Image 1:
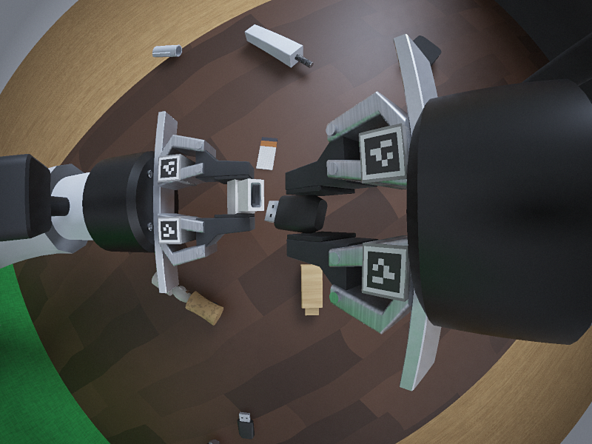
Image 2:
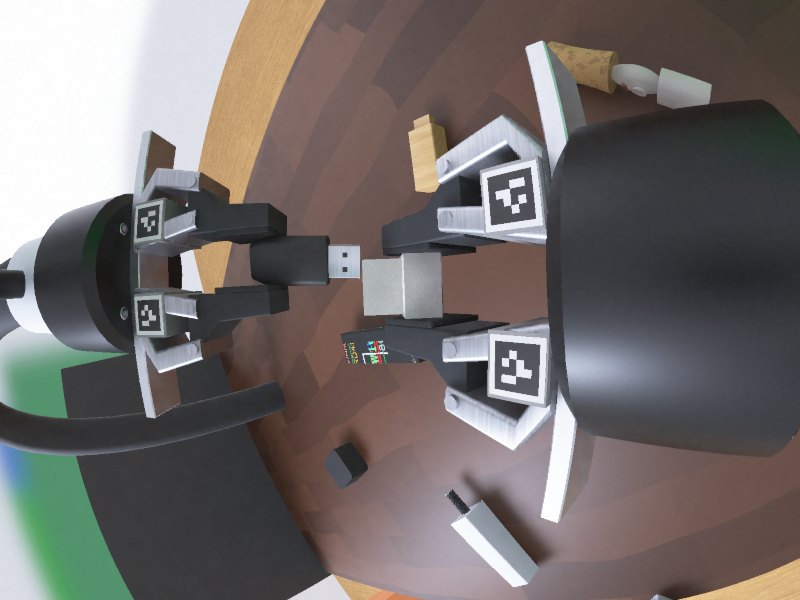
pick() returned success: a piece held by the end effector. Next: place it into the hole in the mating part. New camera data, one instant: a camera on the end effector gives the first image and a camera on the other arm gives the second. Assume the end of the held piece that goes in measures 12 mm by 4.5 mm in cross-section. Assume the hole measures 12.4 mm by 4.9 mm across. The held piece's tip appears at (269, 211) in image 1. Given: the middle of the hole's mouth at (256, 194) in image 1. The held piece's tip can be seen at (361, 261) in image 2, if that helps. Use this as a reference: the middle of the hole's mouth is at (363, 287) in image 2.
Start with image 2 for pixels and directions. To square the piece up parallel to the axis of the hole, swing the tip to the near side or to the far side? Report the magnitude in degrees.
0°
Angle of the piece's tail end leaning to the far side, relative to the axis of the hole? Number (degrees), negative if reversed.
0
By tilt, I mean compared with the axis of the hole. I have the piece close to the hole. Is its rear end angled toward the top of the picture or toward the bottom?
Top
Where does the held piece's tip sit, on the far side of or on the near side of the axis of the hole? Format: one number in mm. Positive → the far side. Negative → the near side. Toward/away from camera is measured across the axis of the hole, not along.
+8.8
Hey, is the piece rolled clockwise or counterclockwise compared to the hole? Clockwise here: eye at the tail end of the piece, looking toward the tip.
clockwise
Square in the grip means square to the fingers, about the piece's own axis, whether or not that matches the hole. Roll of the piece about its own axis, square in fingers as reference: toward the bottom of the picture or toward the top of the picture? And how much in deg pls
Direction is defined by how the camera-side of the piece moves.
16° down
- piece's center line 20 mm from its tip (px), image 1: (290, 212)
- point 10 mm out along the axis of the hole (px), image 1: (265, 193)
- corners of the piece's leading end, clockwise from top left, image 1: (268, 200), (274, 203), (270, 222), (264, 220)
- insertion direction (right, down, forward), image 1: [-0.64, -0.01, 0.77]
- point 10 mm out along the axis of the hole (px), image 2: (334, 288)
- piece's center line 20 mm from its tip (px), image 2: (307, 260)
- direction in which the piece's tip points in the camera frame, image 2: [1.00, 0.02, 0.06]
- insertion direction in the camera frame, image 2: [1.00, -0.04, 0.06]
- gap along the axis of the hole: 1.0 mm
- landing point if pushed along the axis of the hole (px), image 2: (363, 261)
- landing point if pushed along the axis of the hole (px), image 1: (268, 211)
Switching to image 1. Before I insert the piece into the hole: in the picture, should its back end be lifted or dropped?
Lifted
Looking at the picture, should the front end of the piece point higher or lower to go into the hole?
lower
